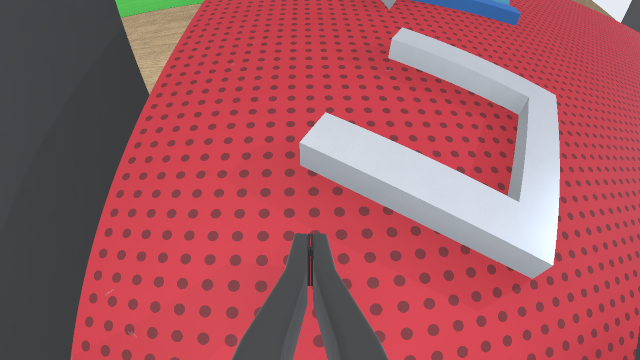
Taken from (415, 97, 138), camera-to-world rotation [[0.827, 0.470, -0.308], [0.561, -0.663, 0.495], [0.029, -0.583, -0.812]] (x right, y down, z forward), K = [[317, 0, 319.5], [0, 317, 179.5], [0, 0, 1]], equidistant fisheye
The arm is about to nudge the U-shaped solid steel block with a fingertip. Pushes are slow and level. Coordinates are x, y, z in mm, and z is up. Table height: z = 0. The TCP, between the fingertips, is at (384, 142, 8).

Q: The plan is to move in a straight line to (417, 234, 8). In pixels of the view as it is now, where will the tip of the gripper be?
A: (447, 155)

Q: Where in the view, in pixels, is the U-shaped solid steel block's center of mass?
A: (482, 130)

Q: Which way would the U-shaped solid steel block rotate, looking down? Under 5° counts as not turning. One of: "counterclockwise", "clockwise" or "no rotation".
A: no rotation

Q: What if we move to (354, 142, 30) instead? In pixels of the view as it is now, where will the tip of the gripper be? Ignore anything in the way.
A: (251, 190)
